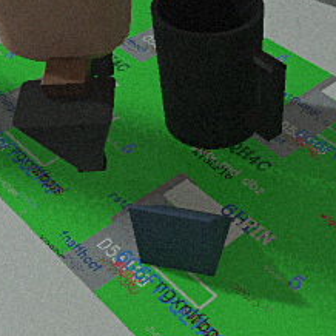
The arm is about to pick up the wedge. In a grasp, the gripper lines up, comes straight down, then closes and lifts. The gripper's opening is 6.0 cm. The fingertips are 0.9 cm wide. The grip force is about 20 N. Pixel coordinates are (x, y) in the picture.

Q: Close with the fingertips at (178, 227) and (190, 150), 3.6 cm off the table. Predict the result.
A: A finger hits the wedge on the way in.
